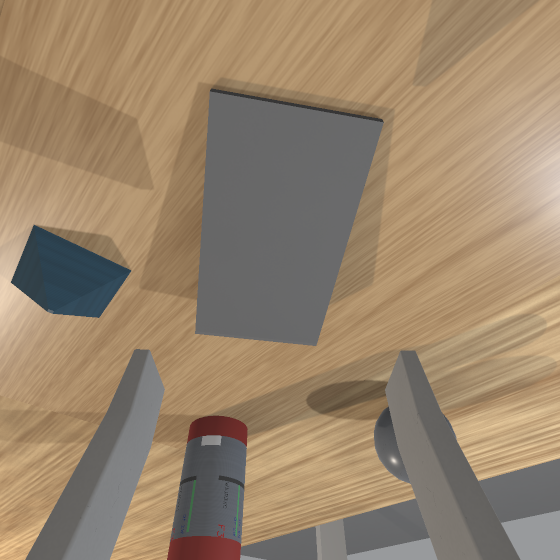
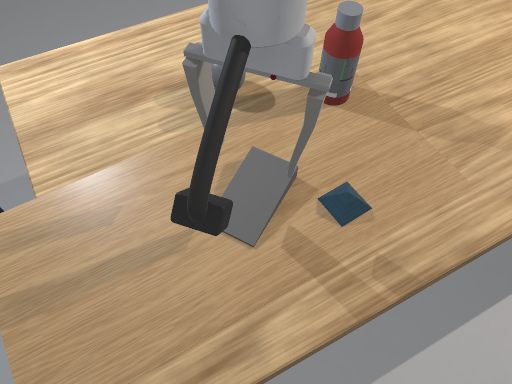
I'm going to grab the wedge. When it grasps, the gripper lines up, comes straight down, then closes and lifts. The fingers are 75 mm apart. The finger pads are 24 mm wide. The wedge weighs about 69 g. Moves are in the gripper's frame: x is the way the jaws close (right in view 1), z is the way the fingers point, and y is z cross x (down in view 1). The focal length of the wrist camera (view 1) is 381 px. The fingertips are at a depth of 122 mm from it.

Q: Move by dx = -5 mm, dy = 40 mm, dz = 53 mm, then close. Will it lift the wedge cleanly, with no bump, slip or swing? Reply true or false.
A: true
